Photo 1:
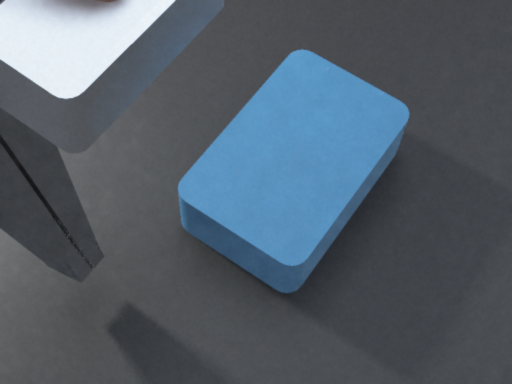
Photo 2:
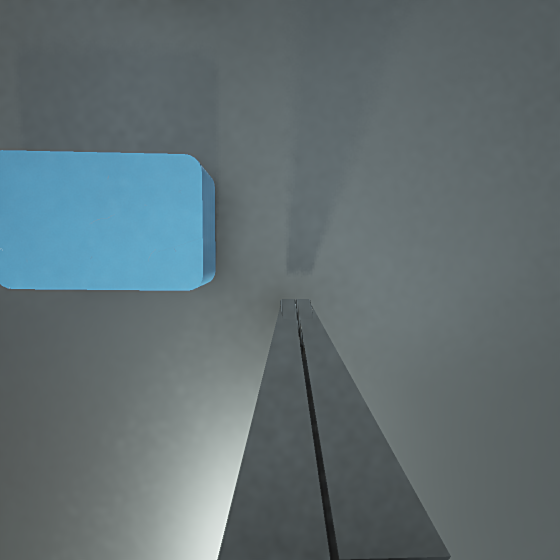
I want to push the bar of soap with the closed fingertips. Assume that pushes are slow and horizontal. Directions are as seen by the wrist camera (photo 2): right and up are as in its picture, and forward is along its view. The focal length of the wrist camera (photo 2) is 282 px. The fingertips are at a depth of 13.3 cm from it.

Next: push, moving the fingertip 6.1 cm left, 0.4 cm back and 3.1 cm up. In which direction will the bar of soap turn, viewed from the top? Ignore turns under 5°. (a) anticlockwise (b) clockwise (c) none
c

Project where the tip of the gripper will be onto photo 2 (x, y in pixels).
(162, 249)

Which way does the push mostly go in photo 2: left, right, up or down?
left
